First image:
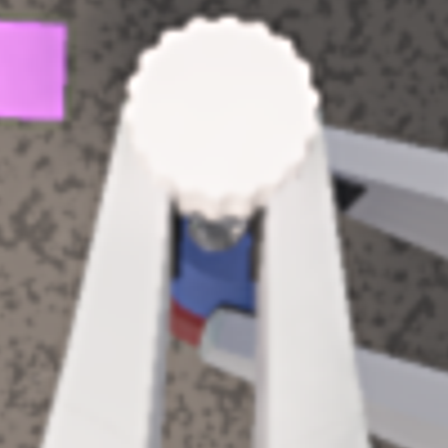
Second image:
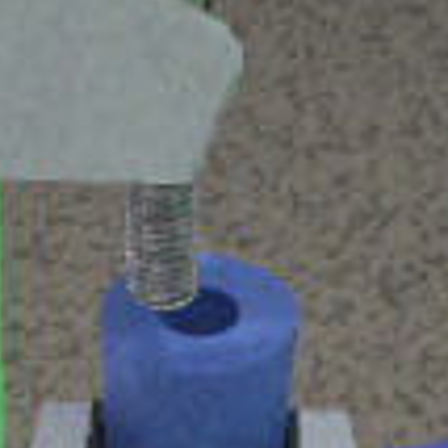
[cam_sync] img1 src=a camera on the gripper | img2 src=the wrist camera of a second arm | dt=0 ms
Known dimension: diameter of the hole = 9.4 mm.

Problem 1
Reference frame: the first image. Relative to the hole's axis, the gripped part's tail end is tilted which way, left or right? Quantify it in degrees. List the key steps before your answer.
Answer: Tip at (217, 224)
30 mm back along its center line: (220, 153)
If it were straight, that would be at (234, 154)
The difference has a component of 14.0 px left
At about 9.01 px/mm, that's 14.0 / 9.01 = 1.6 mm
Its tail end leans asin(1.6 / 30) = 3° that way, so its tip points right
=> left, 3 deg

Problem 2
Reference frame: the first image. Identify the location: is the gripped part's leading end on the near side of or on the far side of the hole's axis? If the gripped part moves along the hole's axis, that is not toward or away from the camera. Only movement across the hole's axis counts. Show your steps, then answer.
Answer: The first image: tip at (217, 224), hole at (240, 202)
The second image: tip at (163, 292), hole at (198, 310)
Let g be the gap along the axis, d the offset away from the first image's camera, and s the offset to the right in the first image
s ≈ -2.2 mm
In the first image it looks -3.7 mm out along the axis: 0.29 g + 0.96 d + 0.02 s = -3.7
In the second image it looks 1.9 mm out along the axis: 0.8 g + 0.02 d - 0.6 s = 1.9
Solving: g = 0.8 mm, d = -4.1 mm
=> near side

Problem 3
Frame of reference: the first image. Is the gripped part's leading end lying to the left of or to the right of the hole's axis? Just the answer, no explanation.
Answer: left
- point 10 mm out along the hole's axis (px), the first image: (246, 180)
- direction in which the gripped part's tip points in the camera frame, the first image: [0.00, 0.26, 0.97]
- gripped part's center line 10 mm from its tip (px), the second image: (163, 214)
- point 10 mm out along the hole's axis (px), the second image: (201, 235)
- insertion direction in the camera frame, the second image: [0.00, 0.69, 0.72]
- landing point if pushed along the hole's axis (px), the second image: (163, 298)
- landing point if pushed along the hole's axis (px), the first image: (216, 225)
